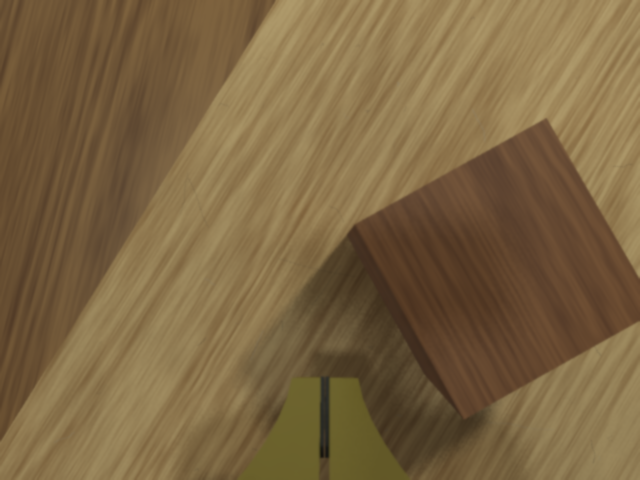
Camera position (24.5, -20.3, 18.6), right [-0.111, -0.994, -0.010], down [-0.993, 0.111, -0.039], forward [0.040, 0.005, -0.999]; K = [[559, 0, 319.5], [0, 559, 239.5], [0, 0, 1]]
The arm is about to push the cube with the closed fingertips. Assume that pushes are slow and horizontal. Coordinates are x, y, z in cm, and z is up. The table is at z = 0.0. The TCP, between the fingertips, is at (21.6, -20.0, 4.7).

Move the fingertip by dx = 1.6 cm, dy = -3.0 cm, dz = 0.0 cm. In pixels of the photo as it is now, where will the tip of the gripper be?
(439, 305)

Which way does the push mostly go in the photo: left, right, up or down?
right

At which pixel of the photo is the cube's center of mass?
(475, 266)

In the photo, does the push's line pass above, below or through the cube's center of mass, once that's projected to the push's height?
Through it

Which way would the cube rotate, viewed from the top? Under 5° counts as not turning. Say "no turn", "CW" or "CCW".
no turn

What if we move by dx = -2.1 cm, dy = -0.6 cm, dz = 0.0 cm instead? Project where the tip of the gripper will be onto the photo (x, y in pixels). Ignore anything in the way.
(359, 465)

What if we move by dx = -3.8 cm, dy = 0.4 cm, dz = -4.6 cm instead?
(325, 470)

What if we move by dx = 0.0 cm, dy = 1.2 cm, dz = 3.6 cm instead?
(261, 432)

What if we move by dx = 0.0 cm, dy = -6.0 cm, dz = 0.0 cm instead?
(567, 355)

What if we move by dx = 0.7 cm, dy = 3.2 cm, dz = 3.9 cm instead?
(138, 409)

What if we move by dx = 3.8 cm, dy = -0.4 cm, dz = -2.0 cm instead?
(323, 230)
